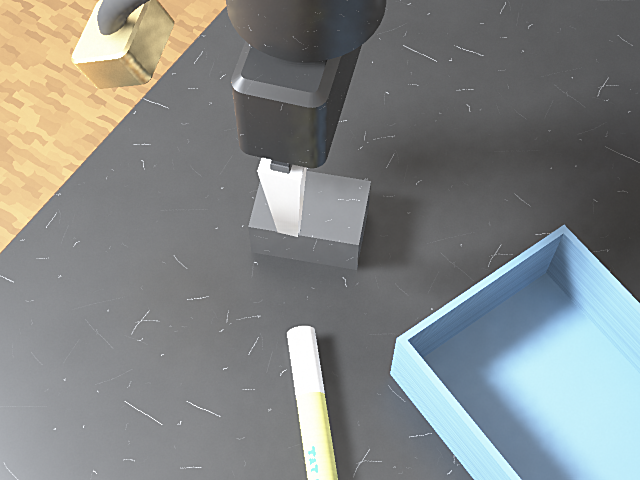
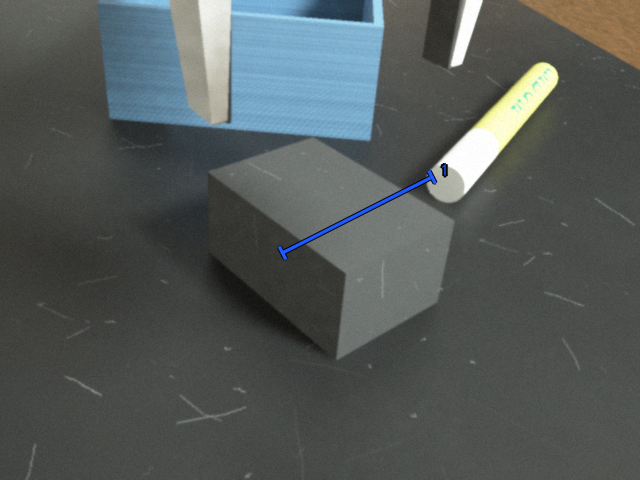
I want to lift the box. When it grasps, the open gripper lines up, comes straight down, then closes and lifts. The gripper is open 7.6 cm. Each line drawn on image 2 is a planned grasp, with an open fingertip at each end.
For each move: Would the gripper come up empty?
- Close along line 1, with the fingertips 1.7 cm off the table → Yes
